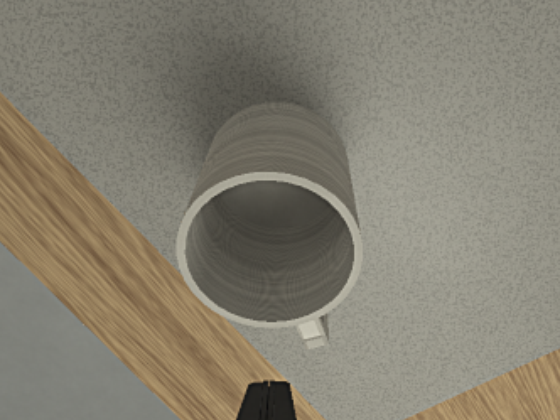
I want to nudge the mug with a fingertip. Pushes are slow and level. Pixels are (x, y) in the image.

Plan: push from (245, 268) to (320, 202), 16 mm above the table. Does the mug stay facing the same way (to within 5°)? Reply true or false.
false
